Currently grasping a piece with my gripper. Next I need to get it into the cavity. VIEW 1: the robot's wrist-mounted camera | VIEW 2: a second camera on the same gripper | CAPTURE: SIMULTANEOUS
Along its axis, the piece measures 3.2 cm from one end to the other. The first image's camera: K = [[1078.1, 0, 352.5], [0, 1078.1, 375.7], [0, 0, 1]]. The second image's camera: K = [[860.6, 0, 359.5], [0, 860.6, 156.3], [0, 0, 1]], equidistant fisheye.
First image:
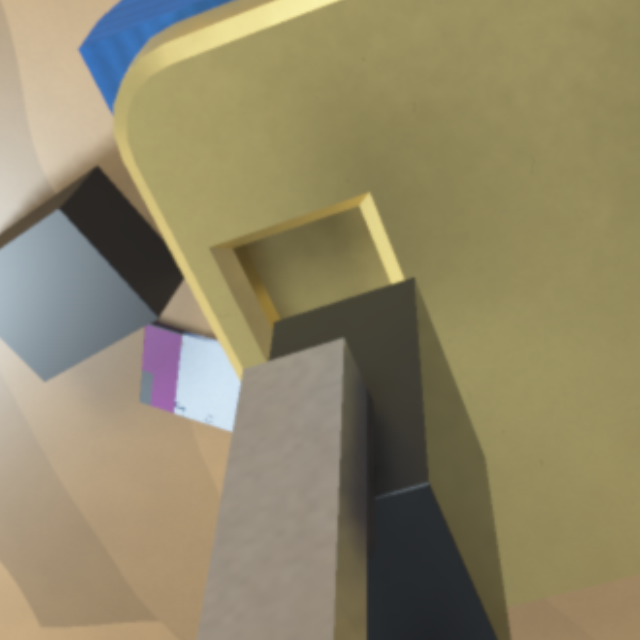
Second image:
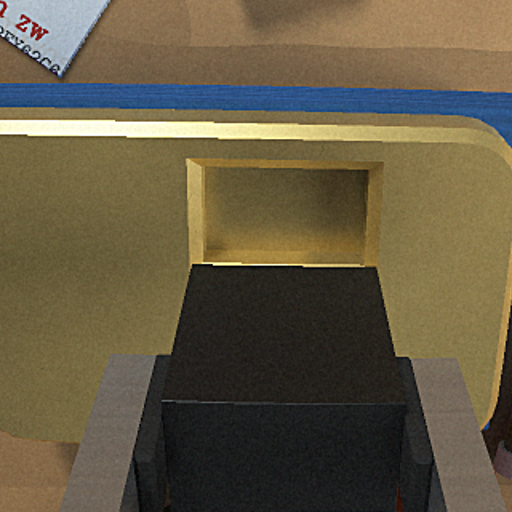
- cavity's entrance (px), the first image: (334, 322)
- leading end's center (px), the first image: (384, 392)
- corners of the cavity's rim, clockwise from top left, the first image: (230, 256), (359, 212), (429, 384), (311, 419)
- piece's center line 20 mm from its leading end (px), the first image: (386, 515)
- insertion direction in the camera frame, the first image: [0.01, -0.57, 0.82]
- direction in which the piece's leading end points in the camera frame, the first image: [0.01, -0.57, 0.82]
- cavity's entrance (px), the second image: (284, 222)
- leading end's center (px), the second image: (283, 315)
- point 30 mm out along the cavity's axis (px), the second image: (283, 316)
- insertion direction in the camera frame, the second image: [-0.08, -0.32, 0.94]
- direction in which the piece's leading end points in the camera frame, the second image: [-0.08, -0.32, 0.94]
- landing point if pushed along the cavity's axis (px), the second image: (284, 259)
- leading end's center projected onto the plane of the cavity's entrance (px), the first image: (382, 307)
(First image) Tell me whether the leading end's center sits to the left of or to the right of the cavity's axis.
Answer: right
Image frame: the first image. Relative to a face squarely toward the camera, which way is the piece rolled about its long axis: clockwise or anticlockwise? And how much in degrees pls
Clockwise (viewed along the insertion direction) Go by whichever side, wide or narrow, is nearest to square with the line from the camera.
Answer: 19 degrees anticlockwise
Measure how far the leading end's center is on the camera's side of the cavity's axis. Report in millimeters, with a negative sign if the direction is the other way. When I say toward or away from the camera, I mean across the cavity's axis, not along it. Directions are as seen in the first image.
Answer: 2
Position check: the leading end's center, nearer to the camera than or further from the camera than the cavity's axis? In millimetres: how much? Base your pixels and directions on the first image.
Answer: 2 mm nearer
